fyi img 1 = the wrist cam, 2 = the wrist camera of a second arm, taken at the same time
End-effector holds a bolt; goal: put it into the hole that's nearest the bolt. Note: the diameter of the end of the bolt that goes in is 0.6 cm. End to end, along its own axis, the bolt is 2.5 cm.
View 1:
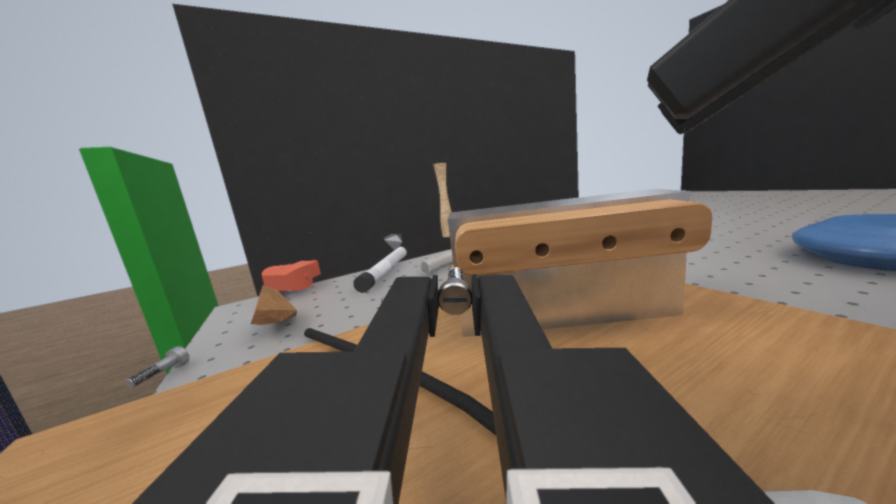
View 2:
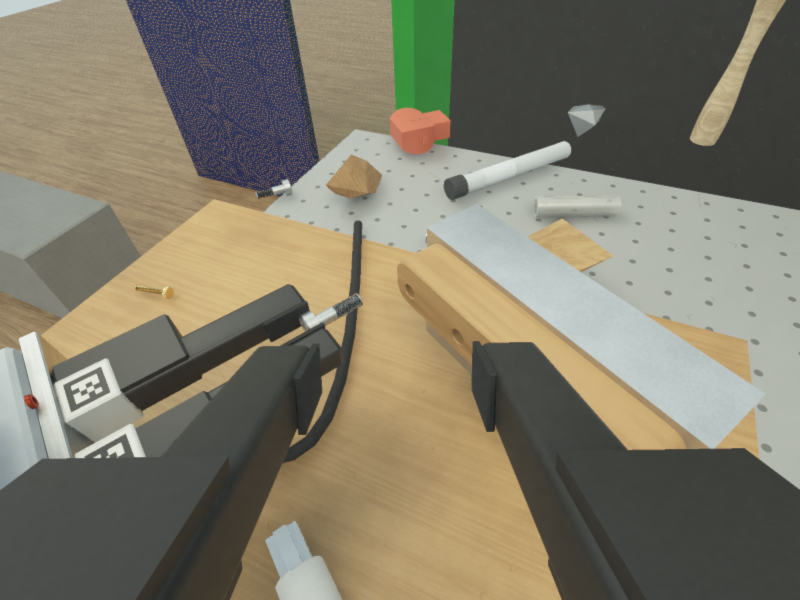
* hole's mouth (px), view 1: (476, 257)
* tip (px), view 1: (455, 273)
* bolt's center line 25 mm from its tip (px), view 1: (454, 299)
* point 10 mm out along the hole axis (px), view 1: (477, 263)
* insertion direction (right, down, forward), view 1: [0.02, -0.23, 0.97]
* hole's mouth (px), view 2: (409, 291)
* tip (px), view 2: (359, 299)
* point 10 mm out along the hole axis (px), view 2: (389, 302)
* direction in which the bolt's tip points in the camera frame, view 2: [0.80, -0.46, 0.38]
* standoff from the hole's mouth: 18.9 mm
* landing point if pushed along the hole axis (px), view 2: (396, 279)
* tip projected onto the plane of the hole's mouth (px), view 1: (456, 260)

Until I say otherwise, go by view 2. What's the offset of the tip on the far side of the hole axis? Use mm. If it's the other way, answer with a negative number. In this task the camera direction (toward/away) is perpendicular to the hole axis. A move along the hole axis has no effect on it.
6.5

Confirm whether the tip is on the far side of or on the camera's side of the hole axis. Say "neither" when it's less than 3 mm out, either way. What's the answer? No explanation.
far side

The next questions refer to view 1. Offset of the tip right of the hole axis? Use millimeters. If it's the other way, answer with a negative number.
-9.4
